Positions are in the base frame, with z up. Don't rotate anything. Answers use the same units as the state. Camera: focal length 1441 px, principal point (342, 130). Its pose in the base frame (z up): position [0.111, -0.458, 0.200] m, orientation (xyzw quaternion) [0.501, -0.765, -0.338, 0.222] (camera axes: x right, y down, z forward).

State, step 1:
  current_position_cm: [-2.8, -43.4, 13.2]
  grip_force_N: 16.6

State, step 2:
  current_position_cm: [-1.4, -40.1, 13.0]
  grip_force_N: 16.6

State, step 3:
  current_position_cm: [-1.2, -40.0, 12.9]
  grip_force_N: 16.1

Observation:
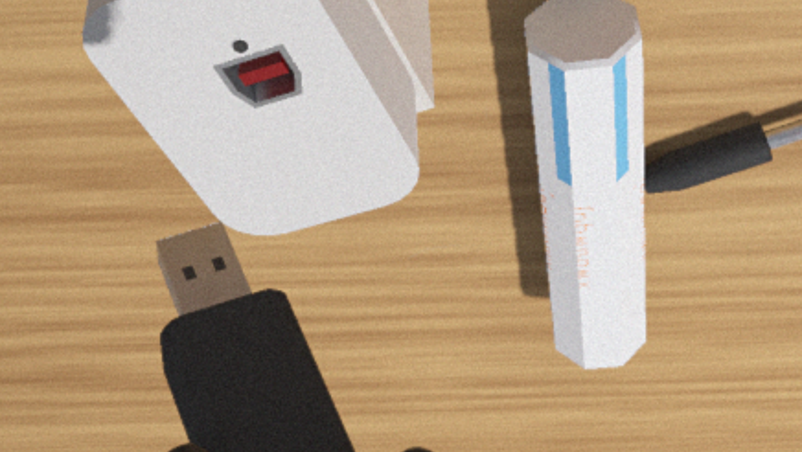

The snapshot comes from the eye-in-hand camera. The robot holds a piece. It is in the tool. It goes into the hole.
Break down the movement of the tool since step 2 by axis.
[0.2, 0.1, -0.1]
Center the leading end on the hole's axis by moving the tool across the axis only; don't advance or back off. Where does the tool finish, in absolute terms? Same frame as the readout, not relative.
[-1.7, -40.6, 12.9]
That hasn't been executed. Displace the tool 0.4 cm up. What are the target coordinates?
[-1.2, -40.0, 13.3]
